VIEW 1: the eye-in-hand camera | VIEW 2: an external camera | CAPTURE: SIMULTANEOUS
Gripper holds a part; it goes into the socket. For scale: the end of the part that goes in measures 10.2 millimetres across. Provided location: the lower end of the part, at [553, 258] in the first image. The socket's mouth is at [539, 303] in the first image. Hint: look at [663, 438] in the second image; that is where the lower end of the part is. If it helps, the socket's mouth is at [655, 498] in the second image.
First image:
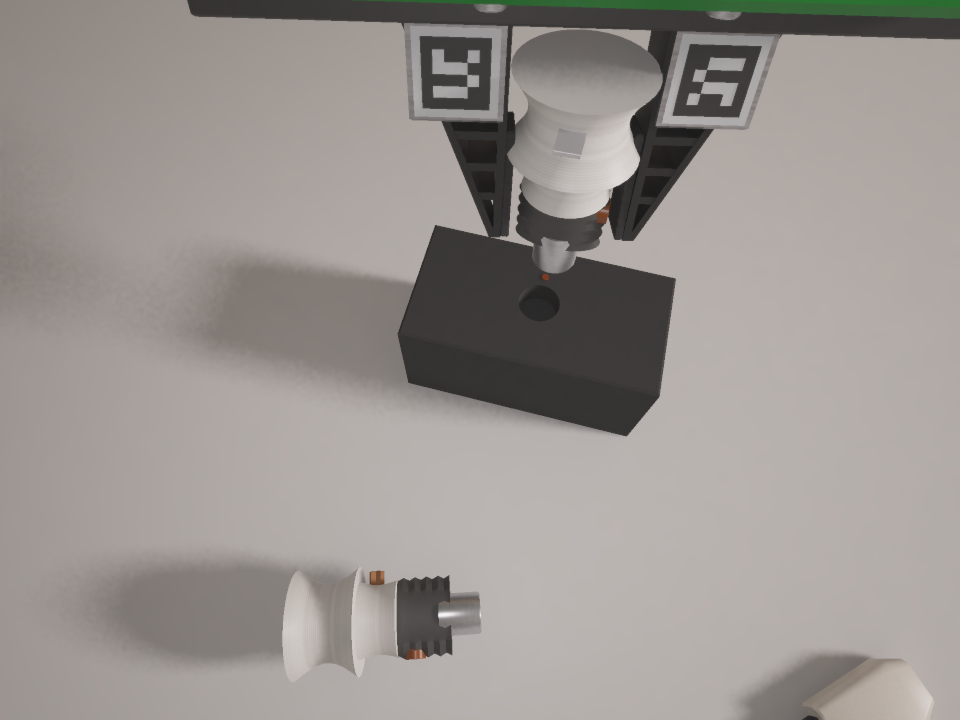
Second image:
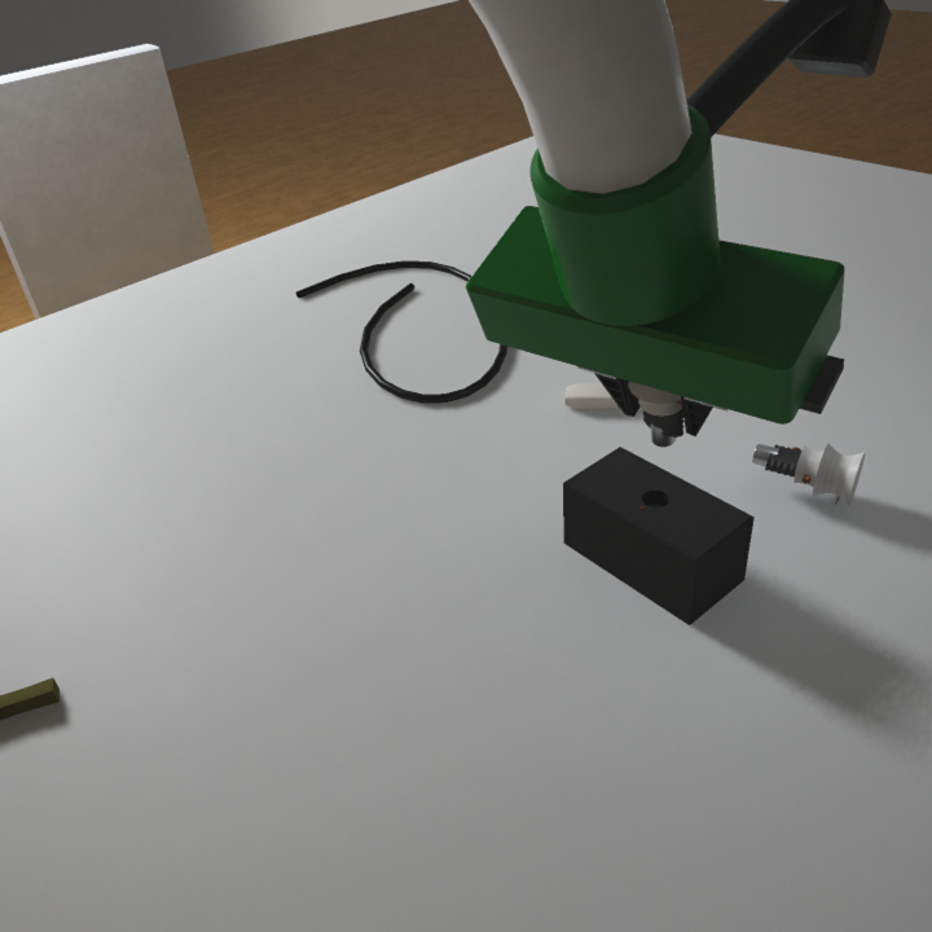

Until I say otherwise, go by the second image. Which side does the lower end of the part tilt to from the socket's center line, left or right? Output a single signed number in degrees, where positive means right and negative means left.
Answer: 4
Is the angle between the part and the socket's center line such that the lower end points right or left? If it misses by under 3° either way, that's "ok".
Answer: right
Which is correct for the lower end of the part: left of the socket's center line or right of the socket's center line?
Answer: right
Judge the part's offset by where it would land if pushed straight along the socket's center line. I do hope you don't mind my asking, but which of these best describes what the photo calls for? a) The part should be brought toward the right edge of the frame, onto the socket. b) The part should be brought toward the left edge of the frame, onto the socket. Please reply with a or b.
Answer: b
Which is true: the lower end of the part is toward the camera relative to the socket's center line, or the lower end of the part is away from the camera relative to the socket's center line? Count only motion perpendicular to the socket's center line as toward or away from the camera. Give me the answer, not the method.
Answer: away
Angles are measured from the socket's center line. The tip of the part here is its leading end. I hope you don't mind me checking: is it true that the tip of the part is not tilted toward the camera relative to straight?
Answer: Yes
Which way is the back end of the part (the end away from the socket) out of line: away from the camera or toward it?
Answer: Toward it
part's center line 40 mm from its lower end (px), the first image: [580, 106]
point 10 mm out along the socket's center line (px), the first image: [543, 284]
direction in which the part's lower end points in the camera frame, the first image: [-0.02, 0.56, 0.83]
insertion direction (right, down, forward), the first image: [-0.02, 0.41, 0.91]
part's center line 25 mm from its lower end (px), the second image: [662, 392]
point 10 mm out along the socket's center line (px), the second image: [656, 480]
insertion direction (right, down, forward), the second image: [0.08, 0.80, 0.60]
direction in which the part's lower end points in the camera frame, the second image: [0.18, 0.70, 0.69]
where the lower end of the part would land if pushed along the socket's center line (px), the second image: [659, 493]
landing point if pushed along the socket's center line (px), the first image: [539, 315]
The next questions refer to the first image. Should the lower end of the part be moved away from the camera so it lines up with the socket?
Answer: yes
